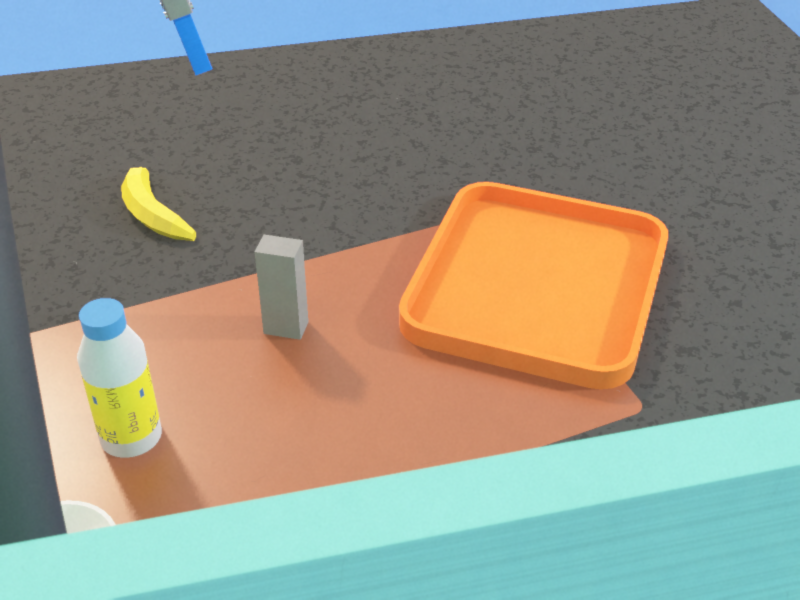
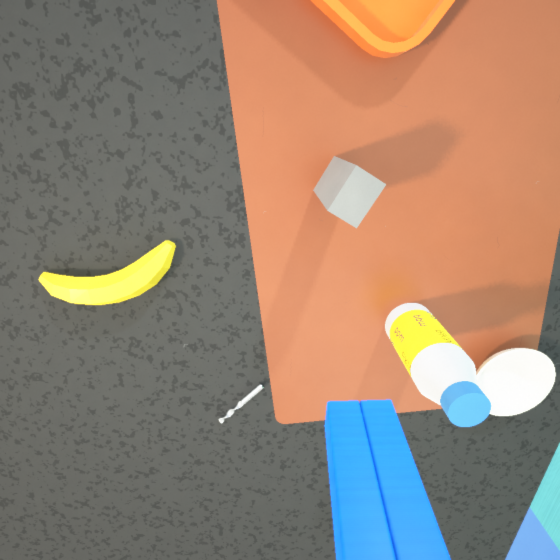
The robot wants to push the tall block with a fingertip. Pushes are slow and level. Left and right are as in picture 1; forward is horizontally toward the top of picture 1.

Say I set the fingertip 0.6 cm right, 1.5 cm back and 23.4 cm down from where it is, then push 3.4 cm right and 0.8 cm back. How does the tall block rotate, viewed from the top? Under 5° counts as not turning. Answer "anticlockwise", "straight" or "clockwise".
anticlockwise
